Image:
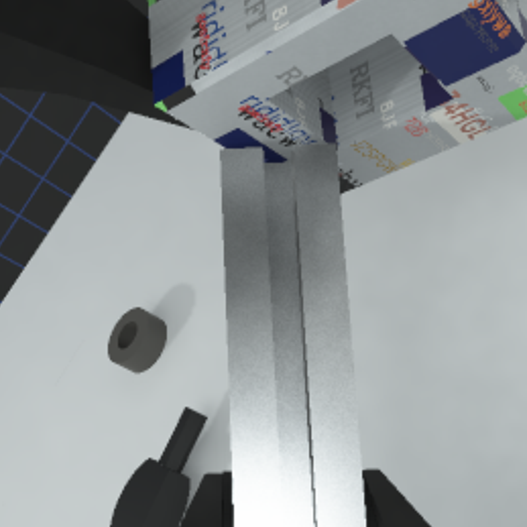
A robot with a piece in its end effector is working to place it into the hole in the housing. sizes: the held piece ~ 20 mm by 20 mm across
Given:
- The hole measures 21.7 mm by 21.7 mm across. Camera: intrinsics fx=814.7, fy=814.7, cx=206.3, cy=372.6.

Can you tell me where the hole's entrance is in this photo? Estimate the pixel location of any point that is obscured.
[361, 99]

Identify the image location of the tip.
[275, 174]

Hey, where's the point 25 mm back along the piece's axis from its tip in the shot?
[283, 303]

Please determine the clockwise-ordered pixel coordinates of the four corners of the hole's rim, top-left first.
[266, 99], [391, 33], [454, 98], [338, 151]

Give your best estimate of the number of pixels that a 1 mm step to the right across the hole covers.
6.4

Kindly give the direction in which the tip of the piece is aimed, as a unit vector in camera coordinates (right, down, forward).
[-0.03, -0.97, 0.25]

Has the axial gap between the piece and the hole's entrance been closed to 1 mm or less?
Yes

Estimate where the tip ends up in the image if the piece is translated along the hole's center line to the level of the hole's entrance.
[275, 170]

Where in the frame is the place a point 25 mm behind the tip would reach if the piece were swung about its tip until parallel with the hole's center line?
[288, 301]

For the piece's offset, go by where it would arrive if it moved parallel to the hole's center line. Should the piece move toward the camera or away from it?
toward

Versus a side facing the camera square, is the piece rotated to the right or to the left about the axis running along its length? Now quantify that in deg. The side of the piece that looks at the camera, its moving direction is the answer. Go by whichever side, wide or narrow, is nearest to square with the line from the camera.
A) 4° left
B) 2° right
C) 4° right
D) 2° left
C

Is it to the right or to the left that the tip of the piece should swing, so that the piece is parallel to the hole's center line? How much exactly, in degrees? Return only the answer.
2° left

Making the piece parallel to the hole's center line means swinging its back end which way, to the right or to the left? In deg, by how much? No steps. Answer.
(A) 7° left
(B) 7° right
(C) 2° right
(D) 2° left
C

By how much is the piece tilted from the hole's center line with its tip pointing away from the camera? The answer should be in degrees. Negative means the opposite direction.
-1

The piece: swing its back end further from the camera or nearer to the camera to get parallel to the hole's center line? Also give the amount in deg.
1° nearer
